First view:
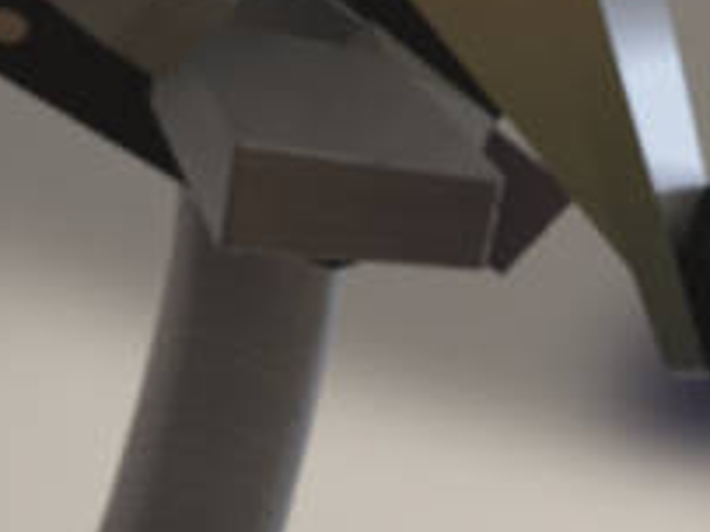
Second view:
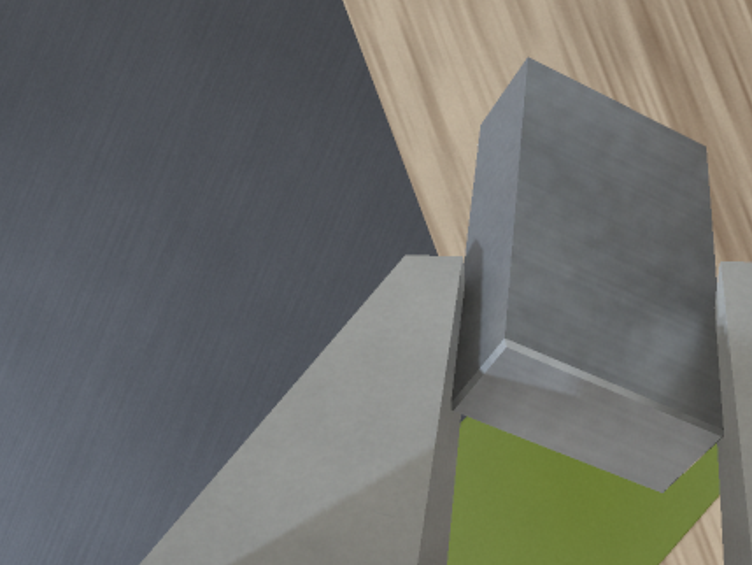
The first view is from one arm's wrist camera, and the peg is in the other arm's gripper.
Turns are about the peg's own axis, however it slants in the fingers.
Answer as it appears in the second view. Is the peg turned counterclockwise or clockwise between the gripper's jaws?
Clockwise
